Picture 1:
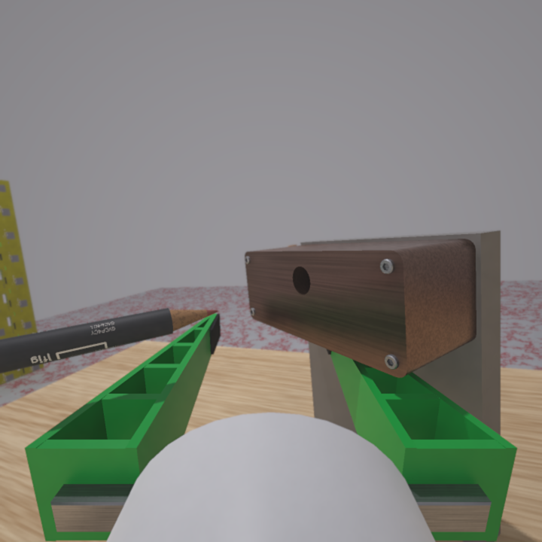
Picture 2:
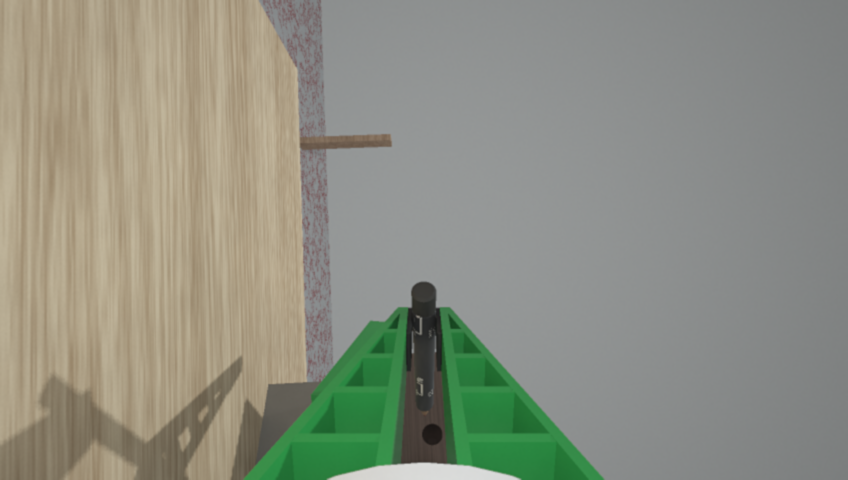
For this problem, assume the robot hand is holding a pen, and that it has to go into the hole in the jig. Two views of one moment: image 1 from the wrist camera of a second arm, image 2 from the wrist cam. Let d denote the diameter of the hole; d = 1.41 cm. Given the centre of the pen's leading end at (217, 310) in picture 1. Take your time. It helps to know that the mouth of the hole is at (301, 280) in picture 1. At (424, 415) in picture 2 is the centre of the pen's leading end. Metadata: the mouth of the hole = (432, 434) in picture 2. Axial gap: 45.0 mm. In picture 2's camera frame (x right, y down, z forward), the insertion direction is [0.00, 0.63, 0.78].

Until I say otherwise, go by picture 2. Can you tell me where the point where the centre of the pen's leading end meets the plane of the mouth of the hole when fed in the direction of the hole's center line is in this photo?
(424, 437)

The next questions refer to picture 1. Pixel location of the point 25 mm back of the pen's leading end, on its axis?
(152, 324)

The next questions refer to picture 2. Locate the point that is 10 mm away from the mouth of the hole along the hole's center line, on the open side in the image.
(432, 429)

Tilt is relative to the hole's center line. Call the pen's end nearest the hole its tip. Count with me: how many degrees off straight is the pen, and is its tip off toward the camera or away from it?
3 degrees, toward the camera.

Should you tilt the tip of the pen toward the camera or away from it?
away

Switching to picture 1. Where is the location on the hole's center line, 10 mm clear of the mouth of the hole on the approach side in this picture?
(284, 283)

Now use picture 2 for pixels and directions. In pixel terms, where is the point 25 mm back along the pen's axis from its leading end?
(424, 398)

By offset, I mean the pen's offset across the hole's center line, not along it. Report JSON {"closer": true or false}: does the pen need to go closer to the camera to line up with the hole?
{"closer": false}

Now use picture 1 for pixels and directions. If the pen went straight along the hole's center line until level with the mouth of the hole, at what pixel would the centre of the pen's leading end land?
(304, 291)

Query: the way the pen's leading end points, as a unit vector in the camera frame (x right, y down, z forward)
[0.87, -0.14, 0.47]
